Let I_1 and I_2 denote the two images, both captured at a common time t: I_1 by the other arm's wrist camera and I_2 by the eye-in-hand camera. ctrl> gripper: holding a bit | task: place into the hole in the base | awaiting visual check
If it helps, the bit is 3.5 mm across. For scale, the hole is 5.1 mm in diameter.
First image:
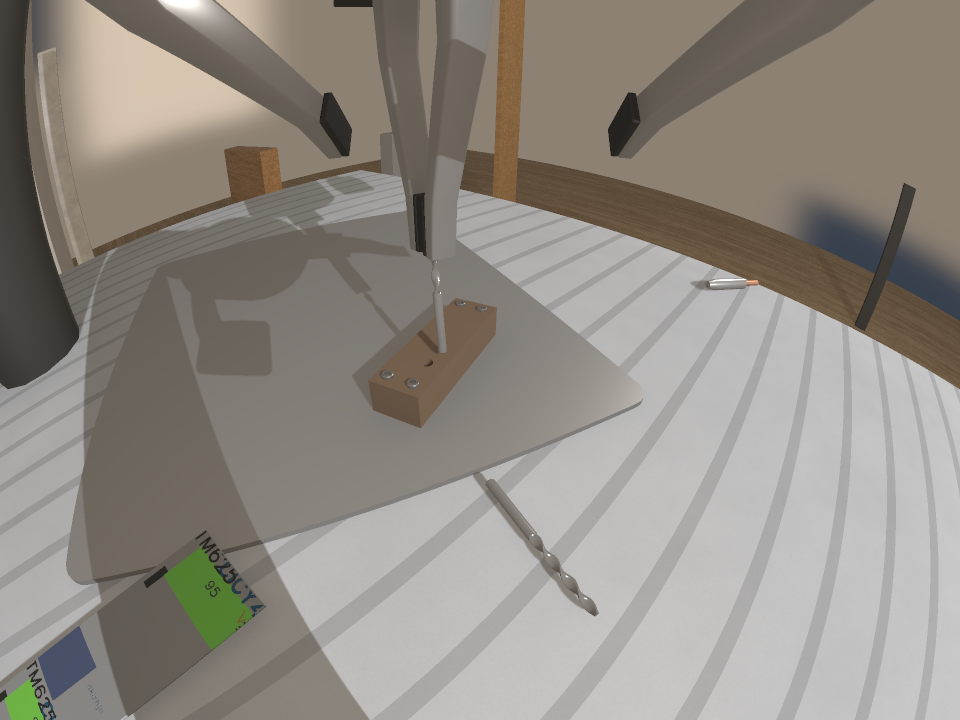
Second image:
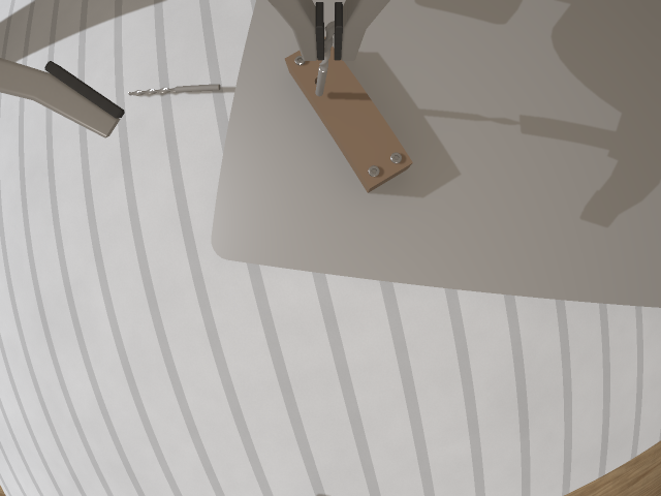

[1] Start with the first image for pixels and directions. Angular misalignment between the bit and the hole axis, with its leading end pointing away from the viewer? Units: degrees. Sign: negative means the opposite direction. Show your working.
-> If it were straight, the bit would be seen about 55° from end-on
It's seen about 62° from end-on
Its rear end leans 62 - 55 = 7° away from the viewer, so its leading end points toward the viewer
Final answer: -7
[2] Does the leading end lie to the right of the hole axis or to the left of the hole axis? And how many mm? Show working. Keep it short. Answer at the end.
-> Leading end at [442, 351], hole at [426, 362]
Gap along the axis ≈ 2.7 mm
Pushed straight in, it lands at [442, 357]
Its miss has a component of 16.1 px to the right
Scale that way ≈ 2.48 px/mm
Offset = 16.1 / 2.48 = 6.5 mm
Final answer: right, 6.5 mm
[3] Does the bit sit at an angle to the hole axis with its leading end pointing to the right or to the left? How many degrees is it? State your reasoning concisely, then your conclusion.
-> Leading end at [442, 351]
30 mm back along its center line: [435, 281]
If it were straight, that would be at [441, 284]
The difference has a component of 4.8 px to the left
At about 2.71 px/mm, that's 4.8 / 2.71 = 1.8 mm
Its rear end leans asin(1.8 / 30) = 3° that way, so its leading end points to the right
Final answer: right, 3 degrees
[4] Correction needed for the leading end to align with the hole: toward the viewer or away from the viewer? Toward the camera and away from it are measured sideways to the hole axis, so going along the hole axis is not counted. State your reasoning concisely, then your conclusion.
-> The first image: leading end at [442, 351], hole at [426, 362]
The second image: leading end at [319, 93], hole at [320, 81]
Let g be the gap along the axis, d the offset away from the first image's camera, and s the offset to the right in the first image
s ≈ 6.5 mm
In the first image it looks 4.0 mm out along the axis: 0.81 g + 0.59 d - 0.01 s = 4.0
In the second image it looks -5.4 mm out along the axis: 0.42 g - 0.55 d - 0.72 s = -5.4
Solving: g = 2.6 mm, d = 3.3 mm
Final answer: toward
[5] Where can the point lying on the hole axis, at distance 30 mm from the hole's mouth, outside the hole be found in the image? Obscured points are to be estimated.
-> [423, 295]
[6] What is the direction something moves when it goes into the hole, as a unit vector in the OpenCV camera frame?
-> [-0.03, 0.81, 0.59]
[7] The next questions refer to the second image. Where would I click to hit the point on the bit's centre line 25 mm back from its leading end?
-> [323, 68]
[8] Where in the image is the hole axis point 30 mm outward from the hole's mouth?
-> [314, 49]
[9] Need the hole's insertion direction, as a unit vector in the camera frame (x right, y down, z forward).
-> [0.05, 0.00, 1.00]
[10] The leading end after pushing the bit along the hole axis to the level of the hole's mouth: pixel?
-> [319, 95]
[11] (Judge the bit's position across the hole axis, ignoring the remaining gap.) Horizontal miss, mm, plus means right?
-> -1.4 mm
